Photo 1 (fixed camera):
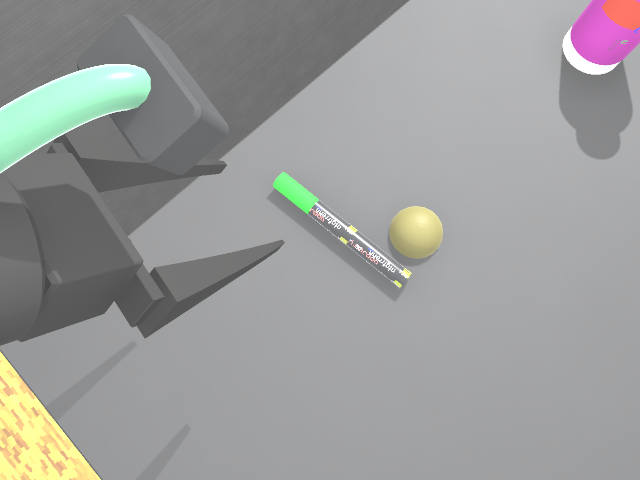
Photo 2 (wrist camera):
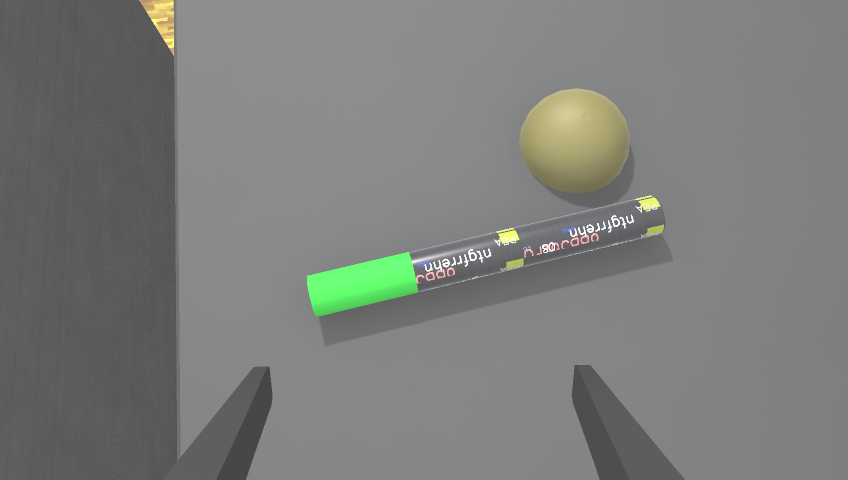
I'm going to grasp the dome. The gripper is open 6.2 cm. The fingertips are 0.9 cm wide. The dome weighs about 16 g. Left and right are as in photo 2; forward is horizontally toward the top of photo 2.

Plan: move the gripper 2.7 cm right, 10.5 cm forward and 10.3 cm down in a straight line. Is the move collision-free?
No
